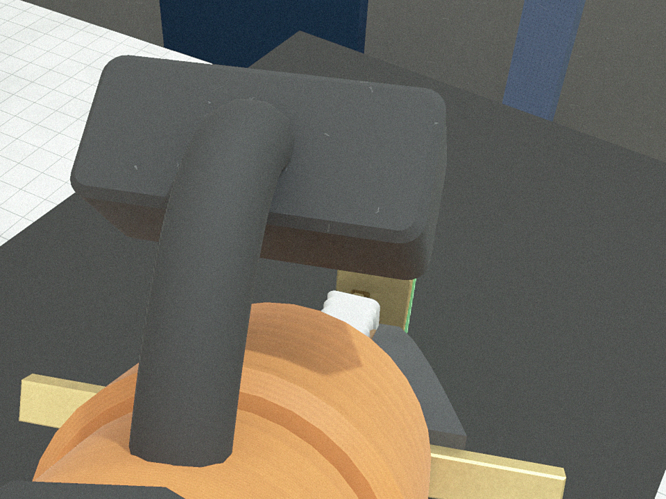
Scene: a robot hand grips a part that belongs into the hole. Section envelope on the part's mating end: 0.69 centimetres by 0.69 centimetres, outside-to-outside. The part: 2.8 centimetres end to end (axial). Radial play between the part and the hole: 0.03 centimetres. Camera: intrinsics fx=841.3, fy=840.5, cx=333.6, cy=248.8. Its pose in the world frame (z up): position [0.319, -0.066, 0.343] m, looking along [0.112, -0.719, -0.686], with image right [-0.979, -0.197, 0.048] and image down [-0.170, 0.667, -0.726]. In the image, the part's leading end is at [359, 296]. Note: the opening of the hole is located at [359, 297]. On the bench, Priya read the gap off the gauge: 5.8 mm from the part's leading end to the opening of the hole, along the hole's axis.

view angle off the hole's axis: 47 degrees
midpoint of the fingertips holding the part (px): [348, 327]
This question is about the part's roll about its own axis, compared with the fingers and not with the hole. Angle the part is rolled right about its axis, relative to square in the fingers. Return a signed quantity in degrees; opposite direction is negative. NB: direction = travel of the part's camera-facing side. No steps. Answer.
0
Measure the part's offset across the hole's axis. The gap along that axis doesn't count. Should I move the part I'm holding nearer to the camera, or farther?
I should move it farther.
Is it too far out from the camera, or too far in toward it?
Too far in toward the camera, 6.4 mm.
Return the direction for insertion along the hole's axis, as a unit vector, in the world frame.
[0.00, -1.00, 0.00]
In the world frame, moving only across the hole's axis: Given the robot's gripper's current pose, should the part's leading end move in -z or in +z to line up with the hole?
-z
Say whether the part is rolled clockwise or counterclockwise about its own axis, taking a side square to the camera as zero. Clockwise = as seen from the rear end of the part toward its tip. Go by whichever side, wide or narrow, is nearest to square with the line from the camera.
counterclockwise
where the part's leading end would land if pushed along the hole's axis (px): [361, 285]
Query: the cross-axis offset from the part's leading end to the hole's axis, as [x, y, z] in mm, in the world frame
[0.3, 0.0, -6.4]
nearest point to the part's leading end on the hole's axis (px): [357, 308]
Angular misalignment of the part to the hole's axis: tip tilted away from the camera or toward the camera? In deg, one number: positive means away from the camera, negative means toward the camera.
-2
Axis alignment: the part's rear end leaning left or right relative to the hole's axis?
left
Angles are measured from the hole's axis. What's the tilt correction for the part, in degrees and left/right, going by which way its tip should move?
5° left
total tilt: 6 degrees
